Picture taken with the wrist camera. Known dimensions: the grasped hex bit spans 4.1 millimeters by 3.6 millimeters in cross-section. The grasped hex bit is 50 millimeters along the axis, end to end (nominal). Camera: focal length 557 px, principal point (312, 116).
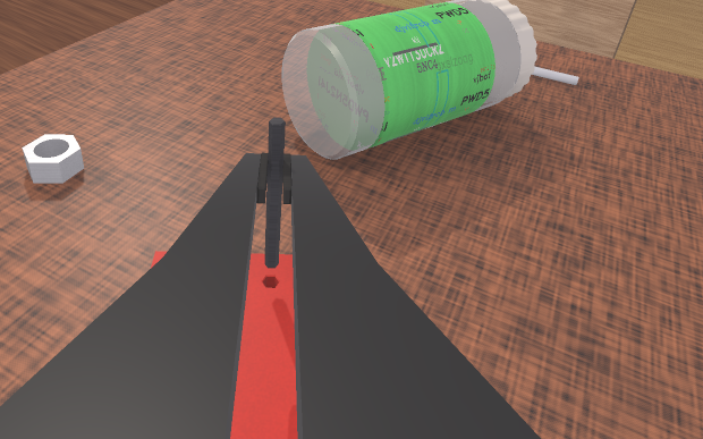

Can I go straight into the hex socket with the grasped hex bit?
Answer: Yes. It's lined up and straight, so guide it straight in.
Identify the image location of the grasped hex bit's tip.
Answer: (271, 264)
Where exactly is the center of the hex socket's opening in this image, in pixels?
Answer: (270, 281)
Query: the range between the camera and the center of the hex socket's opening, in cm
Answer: 17.6 cm
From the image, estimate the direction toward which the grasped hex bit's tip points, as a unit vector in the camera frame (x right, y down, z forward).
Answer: [-0.07, 0.85, 0.52]
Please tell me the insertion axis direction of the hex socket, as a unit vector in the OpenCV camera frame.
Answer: [-0.07, 0.85, 0.52]
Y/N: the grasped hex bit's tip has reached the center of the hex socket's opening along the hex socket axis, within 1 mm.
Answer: No
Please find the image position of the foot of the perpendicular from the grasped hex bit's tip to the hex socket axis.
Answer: (271, 263)
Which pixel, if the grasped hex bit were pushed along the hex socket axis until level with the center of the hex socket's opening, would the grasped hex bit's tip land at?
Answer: (270, 282)
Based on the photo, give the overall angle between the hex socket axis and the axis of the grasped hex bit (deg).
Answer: 0
